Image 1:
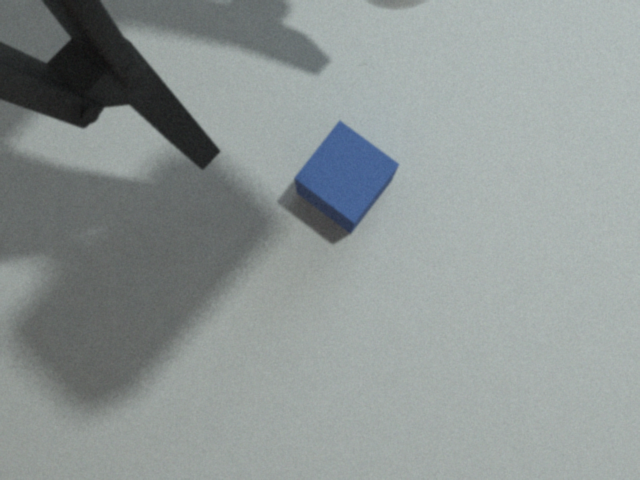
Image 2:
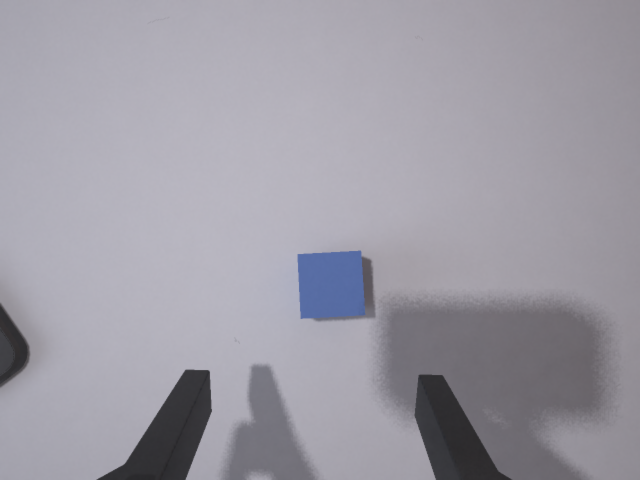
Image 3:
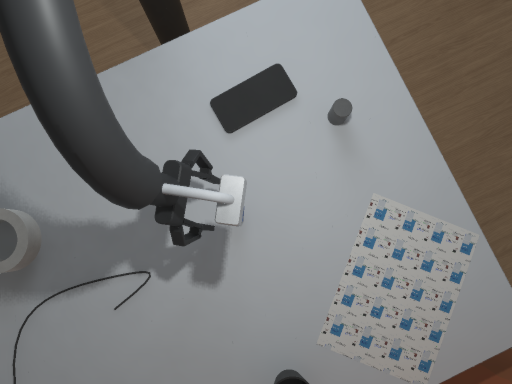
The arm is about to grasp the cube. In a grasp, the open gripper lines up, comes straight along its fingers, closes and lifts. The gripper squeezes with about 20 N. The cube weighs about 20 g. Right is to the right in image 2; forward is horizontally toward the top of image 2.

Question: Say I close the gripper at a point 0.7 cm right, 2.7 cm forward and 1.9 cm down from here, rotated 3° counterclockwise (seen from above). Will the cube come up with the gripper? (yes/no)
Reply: no
